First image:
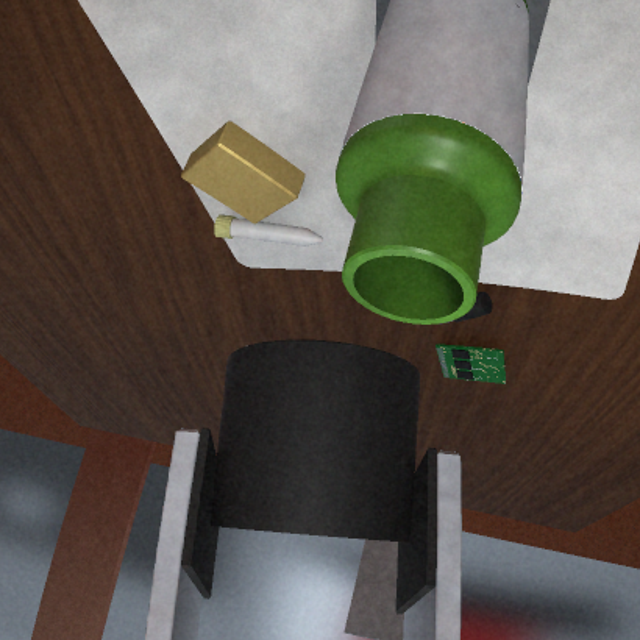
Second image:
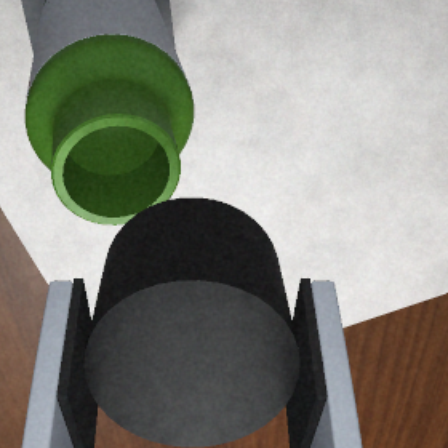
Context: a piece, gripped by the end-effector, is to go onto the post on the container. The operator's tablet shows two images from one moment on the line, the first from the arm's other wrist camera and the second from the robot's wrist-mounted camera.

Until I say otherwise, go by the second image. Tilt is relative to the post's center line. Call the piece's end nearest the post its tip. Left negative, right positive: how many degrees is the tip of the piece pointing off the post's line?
8°
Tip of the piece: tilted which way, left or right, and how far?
8° to the right
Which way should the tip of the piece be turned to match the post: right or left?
Left
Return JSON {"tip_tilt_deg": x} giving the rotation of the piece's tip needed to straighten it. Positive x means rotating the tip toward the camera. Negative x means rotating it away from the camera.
{"tip_tilt_deg": 10}
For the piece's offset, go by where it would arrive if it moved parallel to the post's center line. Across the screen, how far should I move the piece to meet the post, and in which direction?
10.2 mm to the left
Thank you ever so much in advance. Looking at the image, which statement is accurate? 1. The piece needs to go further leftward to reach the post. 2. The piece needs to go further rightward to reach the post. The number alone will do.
1
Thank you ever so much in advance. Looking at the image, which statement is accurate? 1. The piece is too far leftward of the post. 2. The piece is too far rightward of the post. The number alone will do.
2
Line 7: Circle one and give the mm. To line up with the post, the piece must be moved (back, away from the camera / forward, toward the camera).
Forward, toward the camera, 9.1 mm
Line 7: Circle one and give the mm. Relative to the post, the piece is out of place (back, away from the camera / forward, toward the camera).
Back, away from the camera, 9.1 mm
